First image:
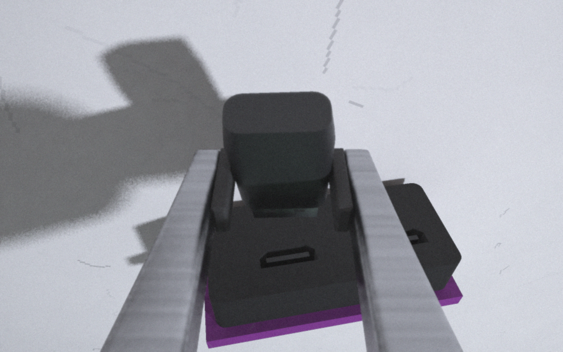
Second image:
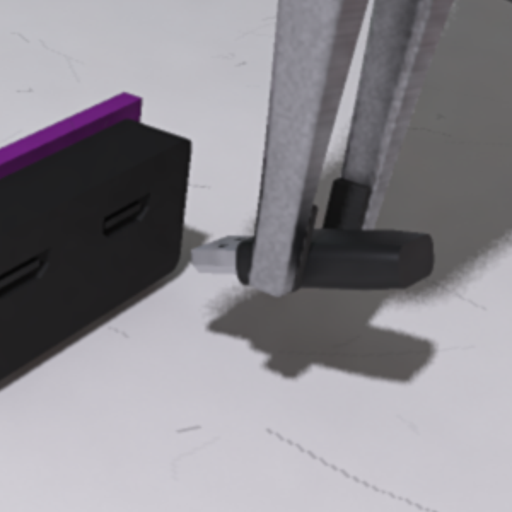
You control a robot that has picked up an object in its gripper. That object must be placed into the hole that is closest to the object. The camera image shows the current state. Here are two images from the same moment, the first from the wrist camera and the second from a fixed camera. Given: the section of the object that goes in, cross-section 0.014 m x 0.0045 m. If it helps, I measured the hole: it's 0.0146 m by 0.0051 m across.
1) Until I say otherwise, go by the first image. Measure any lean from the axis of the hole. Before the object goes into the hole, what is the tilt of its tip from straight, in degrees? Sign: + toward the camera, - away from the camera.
-18°
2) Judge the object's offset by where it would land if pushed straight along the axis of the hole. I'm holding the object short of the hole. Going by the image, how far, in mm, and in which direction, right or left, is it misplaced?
0.7 mm, left
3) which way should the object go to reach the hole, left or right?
right
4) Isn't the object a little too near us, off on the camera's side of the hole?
No
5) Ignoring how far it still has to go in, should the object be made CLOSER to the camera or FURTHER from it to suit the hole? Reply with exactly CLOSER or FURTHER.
CLOSER
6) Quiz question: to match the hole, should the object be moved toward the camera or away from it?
Toward it
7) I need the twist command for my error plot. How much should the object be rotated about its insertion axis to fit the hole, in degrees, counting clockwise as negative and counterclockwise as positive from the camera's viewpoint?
10°
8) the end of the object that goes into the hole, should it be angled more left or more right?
left
